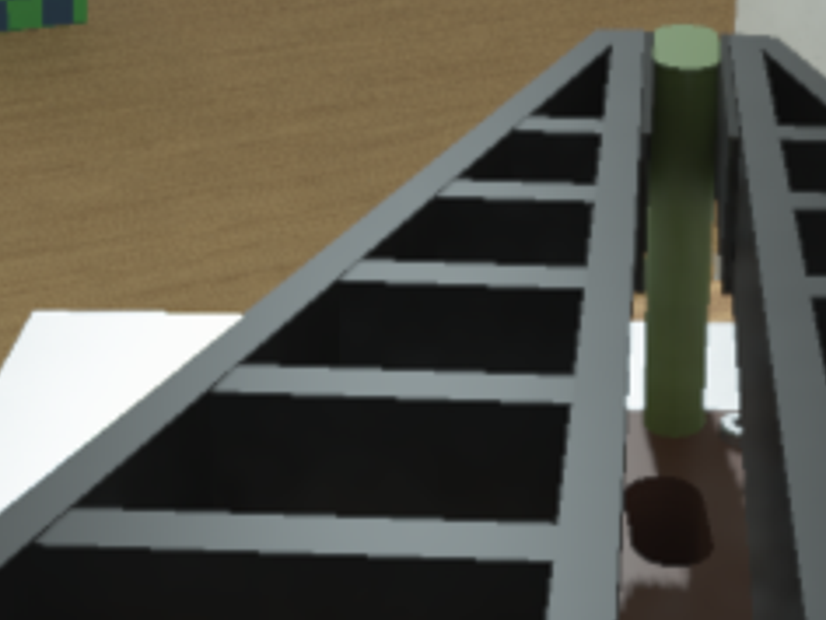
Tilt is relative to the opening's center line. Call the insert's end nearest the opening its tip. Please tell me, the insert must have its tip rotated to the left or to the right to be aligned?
To the left.
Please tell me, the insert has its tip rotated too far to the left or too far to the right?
Too far to the right.
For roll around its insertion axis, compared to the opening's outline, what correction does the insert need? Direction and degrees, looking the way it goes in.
Counterclockwise 6°
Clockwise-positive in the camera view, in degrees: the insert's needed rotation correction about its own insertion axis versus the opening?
-6°
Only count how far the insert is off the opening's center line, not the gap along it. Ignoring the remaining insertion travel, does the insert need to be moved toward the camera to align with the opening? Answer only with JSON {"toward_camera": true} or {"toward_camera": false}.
{"toward_camera": true}
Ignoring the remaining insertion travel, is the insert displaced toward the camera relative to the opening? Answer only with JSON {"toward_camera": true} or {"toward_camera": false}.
{"toward_camera": false}
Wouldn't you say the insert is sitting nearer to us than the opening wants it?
No
